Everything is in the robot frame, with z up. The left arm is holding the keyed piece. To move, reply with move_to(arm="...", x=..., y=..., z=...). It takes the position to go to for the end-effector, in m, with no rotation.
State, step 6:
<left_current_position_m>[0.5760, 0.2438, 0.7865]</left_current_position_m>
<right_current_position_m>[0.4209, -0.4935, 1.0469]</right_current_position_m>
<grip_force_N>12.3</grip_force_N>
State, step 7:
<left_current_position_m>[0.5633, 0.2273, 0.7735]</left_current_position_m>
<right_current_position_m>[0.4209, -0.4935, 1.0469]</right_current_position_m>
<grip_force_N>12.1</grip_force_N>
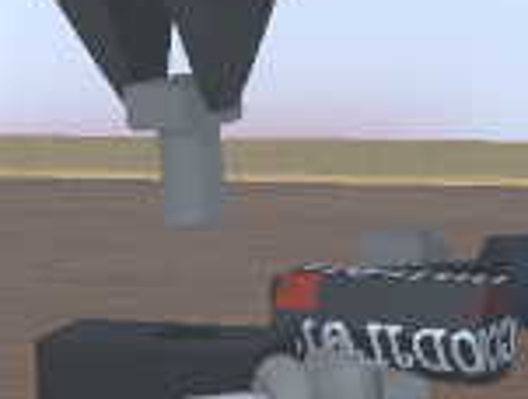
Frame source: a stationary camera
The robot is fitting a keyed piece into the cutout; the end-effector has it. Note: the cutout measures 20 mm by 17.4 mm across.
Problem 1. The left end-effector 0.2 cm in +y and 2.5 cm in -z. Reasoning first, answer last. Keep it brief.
Now at [0.5633, 0.2273, 0.7735]
Move by [0.0000, 0.0020, -0.0250]
x: 0.5633 + 0.0000 = 0.5633
y: 0.2273 + 0.0020 = 0.2293
z: 0.7735 - 0.0250 = 0.7485
Answer: move_to(arm="left", x=0.5633, y=0.2293, z=0.7485)
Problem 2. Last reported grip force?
12.1 N
